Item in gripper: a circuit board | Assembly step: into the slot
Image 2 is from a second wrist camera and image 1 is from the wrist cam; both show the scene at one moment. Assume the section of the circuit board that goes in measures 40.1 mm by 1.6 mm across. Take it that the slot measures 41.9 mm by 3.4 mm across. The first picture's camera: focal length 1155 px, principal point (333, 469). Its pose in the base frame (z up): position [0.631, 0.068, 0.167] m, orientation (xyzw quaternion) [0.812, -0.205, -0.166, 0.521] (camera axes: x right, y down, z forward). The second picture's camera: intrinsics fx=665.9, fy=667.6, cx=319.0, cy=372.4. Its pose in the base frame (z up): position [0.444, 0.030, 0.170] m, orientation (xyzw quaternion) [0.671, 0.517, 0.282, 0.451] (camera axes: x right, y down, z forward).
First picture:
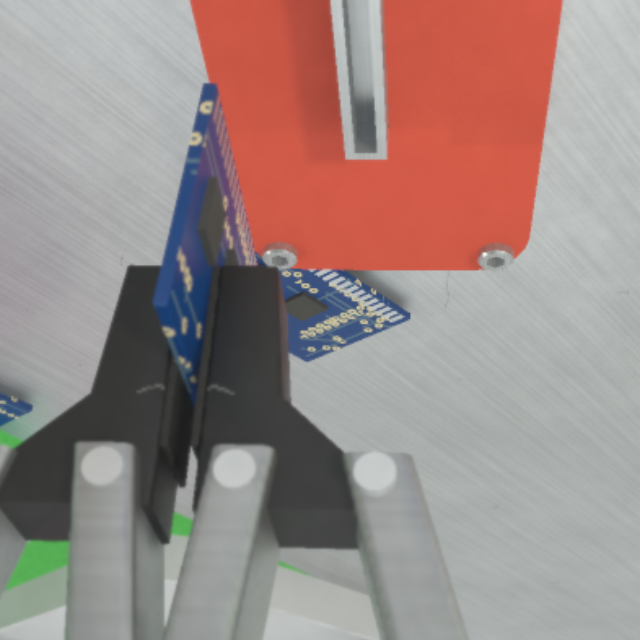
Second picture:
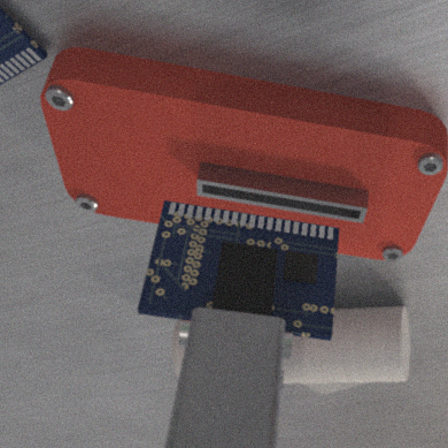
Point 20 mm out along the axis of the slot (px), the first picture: (351, 172)
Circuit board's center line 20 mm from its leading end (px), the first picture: (209, 322)
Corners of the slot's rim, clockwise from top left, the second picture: (202, 184), (361, 211), (358, 219), (202, 192)
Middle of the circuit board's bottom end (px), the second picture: (253, 216)
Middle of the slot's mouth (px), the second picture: (282, 201)
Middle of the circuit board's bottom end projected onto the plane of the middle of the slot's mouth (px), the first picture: (247, 83)
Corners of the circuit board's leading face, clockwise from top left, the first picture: (203, 82), (217, 83), (261, 278), (250, 277)
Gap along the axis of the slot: 18.3 mm
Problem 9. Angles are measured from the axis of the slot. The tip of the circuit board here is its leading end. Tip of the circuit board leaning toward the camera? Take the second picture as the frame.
No
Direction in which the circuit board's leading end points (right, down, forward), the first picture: [0.13, -0.90, 0.40]
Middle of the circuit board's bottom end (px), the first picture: (236, 191)
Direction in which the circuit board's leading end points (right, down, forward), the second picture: [0.07, -0.86, 0.50]
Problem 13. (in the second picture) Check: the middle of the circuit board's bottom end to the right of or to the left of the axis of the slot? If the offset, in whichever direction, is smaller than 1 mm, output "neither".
Left
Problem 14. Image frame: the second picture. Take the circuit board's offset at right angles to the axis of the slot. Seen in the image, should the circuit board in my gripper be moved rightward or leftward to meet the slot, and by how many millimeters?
Rightward, 6.5 mm
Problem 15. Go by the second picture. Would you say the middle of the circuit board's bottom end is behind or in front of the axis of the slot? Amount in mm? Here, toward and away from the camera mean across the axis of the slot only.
15.4 mm in front
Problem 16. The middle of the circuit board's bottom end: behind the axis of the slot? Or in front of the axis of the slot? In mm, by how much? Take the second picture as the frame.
15.4 mm in front
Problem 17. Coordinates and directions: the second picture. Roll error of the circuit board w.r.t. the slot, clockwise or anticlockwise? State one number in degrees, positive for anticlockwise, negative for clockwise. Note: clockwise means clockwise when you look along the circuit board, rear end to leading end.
0.0
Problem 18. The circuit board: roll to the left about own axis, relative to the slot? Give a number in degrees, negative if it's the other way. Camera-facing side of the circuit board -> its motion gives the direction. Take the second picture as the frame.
0.0
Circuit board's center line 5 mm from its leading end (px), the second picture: (250, 232)
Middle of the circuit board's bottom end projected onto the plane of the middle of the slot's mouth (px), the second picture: (263, 155)
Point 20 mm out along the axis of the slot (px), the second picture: (273, 264)
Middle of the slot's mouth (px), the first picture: (358, 49)
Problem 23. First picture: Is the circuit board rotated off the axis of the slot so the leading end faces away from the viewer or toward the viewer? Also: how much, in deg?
0.1° toward
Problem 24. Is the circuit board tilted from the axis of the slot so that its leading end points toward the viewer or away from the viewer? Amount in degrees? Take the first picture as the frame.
0.1° toward
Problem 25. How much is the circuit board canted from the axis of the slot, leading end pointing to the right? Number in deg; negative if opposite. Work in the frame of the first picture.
4.4
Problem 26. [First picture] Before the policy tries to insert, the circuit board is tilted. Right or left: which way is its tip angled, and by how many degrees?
Right, 4.4 degrees
